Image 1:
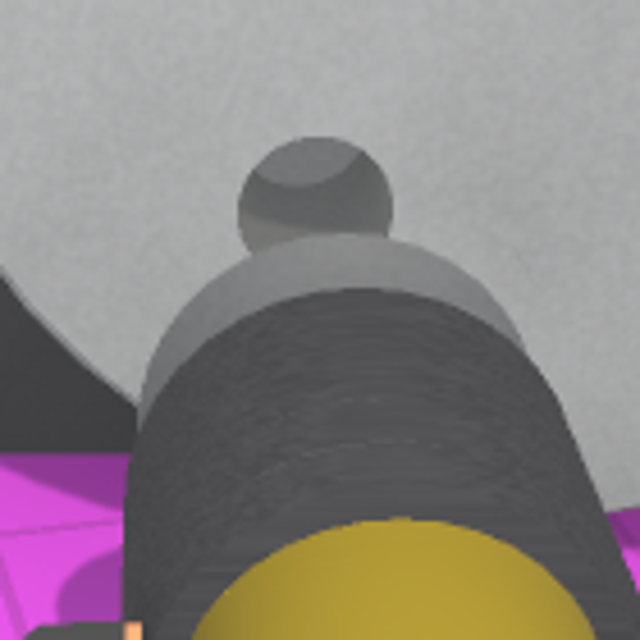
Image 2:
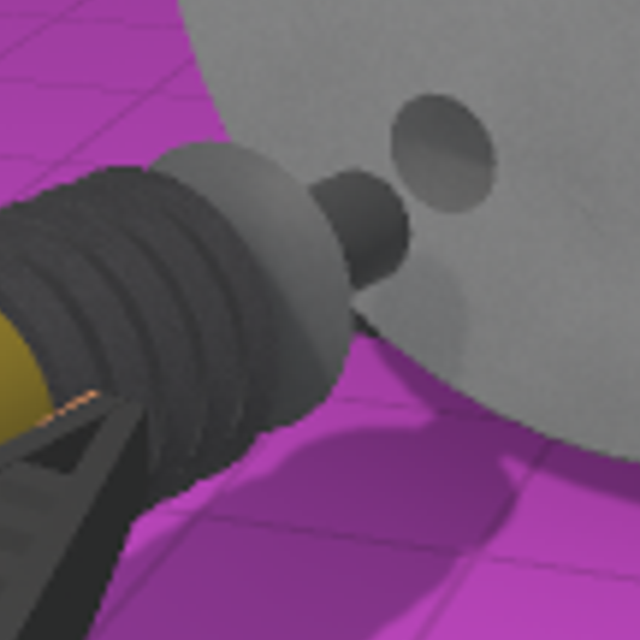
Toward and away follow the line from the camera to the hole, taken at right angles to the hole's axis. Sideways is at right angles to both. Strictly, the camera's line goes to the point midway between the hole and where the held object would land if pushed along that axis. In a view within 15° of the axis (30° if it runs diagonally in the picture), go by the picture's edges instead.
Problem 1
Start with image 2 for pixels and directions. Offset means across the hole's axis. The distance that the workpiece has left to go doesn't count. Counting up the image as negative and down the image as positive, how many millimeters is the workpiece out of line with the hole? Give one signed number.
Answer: +1.8 mm
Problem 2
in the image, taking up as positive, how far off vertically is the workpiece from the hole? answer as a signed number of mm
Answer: -1.8 mm
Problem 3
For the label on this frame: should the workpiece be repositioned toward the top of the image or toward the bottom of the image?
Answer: Top
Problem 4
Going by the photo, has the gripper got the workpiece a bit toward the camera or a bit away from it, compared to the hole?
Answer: A bit away from the camera, 1.9 mm.
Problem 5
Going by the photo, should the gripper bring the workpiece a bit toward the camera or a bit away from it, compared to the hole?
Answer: A bit toward the camera, 1.9 mm.
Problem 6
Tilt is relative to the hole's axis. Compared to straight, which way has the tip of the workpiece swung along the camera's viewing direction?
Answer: Away from the camera
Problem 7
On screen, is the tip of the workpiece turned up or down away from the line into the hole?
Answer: down
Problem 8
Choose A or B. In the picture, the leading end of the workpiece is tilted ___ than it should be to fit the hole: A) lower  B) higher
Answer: A
